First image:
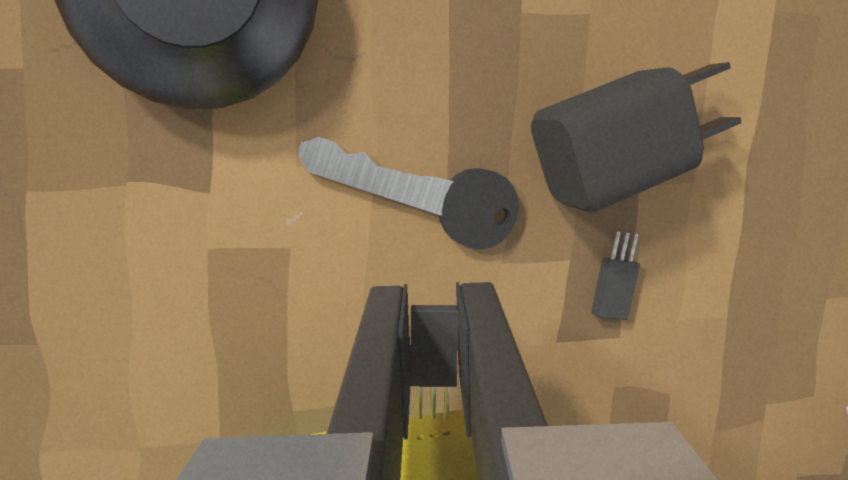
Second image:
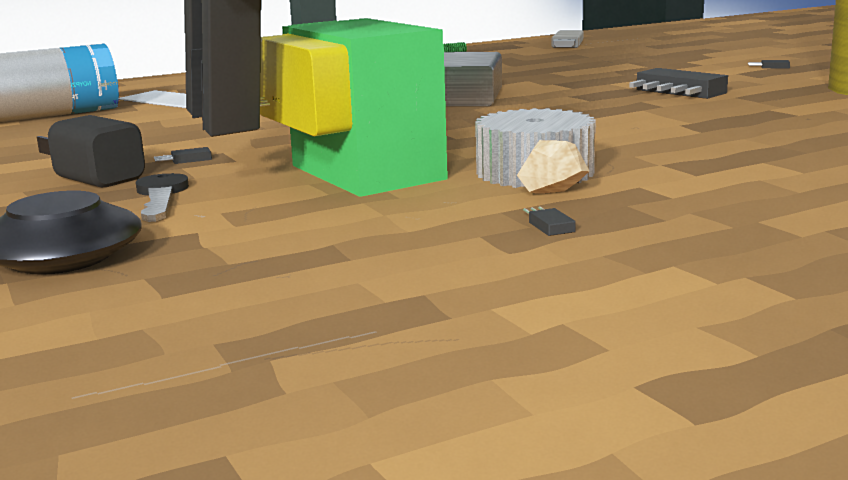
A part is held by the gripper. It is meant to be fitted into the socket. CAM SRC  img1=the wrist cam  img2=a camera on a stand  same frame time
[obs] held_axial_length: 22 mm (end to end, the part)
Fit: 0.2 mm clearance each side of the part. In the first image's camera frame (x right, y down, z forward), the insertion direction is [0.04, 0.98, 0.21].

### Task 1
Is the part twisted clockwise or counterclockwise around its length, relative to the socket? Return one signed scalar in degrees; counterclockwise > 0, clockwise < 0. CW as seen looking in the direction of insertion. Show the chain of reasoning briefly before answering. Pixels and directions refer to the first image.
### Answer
Across its tip, its midline runs from x=417, y=417 to x=448, y=418
Matched to the socket, that would run from x=417, y=419 to x=448, y=416
So it's rolled about 15° clockwise
So: -15
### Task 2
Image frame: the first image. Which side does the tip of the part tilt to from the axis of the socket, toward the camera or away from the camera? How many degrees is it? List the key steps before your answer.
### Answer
Tip at x=432, y=418
20 mm back along its center line: x=434, y=316
If it were straight, that would be at x=428, y=317
The difference has a component of 0.5 px away from the camera
At about 1.83 px/mm, that's 0.5 / 1.83 = 0.3 mm
Its back end leans asin(0.3 / 20) = 1° that way, so its tip points toward the camera
So: toward, 1 degree
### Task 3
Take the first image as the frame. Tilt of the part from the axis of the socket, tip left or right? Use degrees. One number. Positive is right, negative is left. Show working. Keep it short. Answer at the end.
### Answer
Tip at x=432, y=418
20 mm back along its center line: x=434, y=316
If it were straight, that would be at x=428, y=317
The difference has a component of 5.3 px right
At about 5.49 px/mm, that's 5.3 / 5.49 = 1.0 mm
Its back end leans asin(1.0 / 20) = 3° that way, so its tip points left
So: -3
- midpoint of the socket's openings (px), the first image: x=433, y=435
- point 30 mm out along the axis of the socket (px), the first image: x=427, y=283
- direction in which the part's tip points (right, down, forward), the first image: [-0.01, 0.98, 0.20]
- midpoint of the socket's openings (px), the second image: x=276, y=99
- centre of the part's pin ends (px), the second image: x=266, y=101
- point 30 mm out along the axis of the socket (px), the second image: x=193, y=110
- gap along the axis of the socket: 3.5 mm
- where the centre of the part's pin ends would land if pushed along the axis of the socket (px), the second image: x=276, y=99
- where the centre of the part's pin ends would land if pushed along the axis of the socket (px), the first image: x=433, y=434
